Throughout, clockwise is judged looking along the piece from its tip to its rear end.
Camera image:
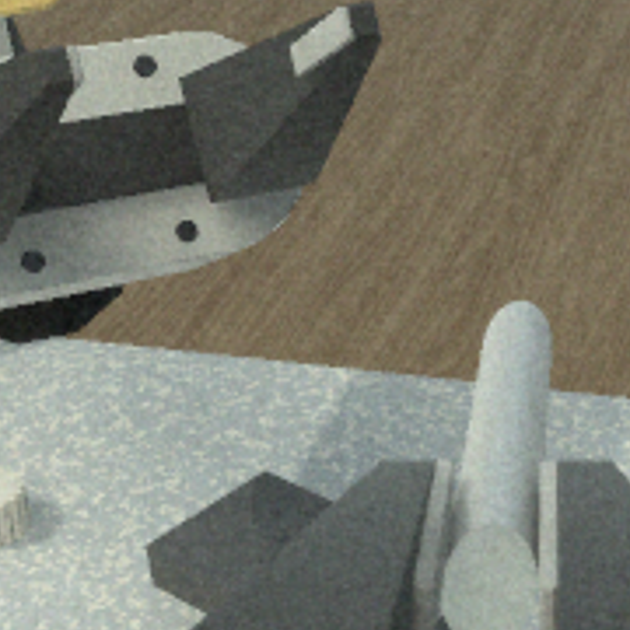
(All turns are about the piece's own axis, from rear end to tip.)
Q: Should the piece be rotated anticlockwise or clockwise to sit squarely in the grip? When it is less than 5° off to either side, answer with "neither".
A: clockwise
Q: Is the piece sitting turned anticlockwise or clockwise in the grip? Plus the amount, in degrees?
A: 9° anticlockwise
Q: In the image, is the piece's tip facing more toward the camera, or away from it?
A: away
